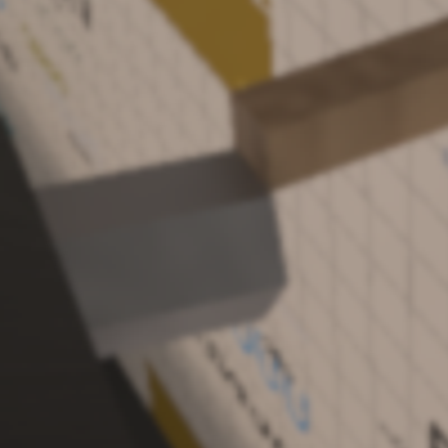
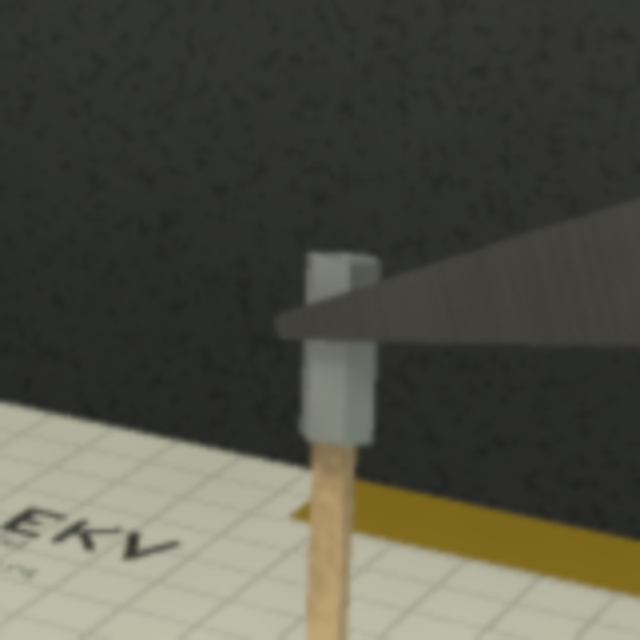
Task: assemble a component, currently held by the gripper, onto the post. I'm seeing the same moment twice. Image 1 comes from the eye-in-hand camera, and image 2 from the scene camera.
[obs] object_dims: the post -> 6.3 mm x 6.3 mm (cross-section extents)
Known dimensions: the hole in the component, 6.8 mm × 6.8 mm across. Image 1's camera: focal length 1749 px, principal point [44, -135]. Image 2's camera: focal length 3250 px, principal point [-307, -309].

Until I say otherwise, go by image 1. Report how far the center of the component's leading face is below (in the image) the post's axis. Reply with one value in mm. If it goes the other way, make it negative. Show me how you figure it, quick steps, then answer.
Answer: Leading end at [252, 233], post at [249, 142]
Gap along the axis ≈ 1.6 mm
Pushed straight on, it lands at [270, 226]
Its miss has a component of 86.1 px toward the bottom of the picture
Scale that way ≈ 12.8 px/mm
Offset = 86.1 / 12.8 = 6.7 mm
Answer: 6.7
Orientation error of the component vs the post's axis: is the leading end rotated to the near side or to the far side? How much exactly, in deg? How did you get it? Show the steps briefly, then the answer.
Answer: If it were straight, the component would be seen about 72° from end-on
It's seen about 68° from end-on
Its back end leans 72 - 68 = 4° to the near side, so its leading end points to the far side
Answer: Far side, 4 degrees
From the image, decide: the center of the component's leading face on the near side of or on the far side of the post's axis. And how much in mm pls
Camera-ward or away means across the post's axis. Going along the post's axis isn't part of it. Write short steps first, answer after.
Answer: Image 1: leading end at [252, 233], post at [249, 142]
Image 2: leading end at [336, 439], post at [334, 434]
Let g be the gap along the axis, d the offset away from image 1's camera, and s the offset downward in image 1
s ≈ 6.7 mm
In image 1 it looks 2.3 mm out along the axis: 0.94 g + 0.33 d - 0.01 s = 2.3
In image 2 it looks 0.3 mm across the axis (right is positive): -0.93 d + 0.38 s = 0.3
Solving: g = 1.7 mm, d = 2.4 mm
Answer: Far side, 2.4 mm
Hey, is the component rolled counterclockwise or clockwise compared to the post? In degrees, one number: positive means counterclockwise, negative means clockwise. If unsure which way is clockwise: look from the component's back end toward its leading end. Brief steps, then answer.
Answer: Across its leading end, its midline runs from [228, 166] to [278, 302]
Matched to the post, that would run from [222, 191] to [285, 277]
So it's rolled about 30° clockwise
Answer: -30
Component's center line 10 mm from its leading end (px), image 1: [136, 257]
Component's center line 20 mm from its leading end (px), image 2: [340, 330]
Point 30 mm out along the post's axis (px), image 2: [341, 279]
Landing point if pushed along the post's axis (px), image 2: [335, 447]
